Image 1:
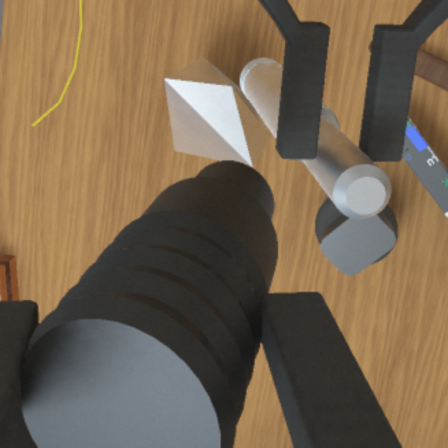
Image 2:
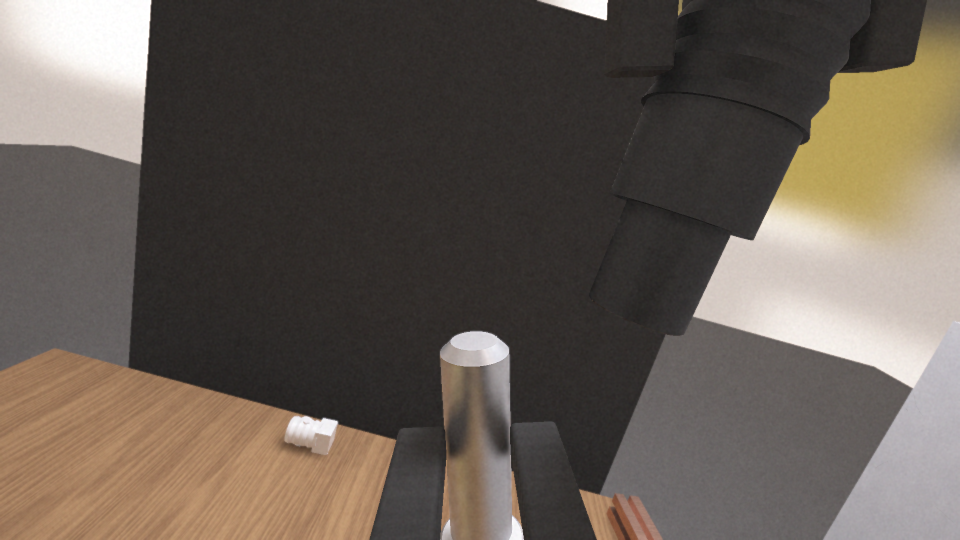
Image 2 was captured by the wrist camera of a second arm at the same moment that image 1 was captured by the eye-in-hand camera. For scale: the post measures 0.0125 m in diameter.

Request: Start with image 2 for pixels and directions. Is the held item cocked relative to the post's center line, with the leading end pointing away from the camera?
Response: No
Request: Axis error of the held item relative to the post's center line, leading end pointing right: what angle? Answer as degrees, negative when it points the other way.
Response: -20
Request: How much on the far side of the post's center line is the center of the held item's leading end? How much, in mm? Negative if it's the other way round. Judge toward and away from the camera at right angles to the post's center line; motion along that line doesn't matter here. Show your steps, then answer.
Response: Image 2: leading end at (634, 313), post at (474, 340)
Image 1: leading end at (231, 200), post at (365, 195)
Let g be the gap along the axis, d the offset away from image 2's camera, and s the offset to the right in image 2
s ≈ 28.2 mm
In image 2 it looks 3.5 mm out along the axis: 0.92 g + 0.39 d - 0.08 s = 3.5
In image 1 it looks -20.6 mm across the axis (right is positive): -0.83 d - 0.56 s = -20.6
Solving: g = 3.8 mm, d = 5.8 mm
=> 5.8
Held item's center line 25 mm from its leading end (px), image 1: (199, 260)
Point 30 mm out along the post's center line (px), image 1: (434, 272)
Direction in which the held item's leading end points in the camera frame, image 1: [0.31, -0.20, 0.93]
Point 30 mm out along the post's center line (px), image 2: (467, 168)
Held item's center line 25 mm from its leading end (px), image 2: (694, 177)
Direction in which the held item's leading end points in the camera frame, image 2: [-0.32, 0.92, 0.22]
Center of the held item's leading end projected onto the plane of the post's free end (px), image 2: (633, 333)
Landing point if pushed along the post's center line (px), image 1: (228, 192)
